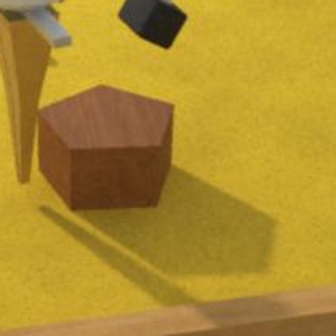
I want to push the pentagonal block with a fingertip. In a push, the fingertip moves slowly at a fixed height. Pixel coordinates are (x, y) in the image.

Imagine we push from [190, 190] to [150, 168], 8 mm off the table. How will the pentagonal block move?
It slides, and turns counterclockwise by about 15° (seen from above).
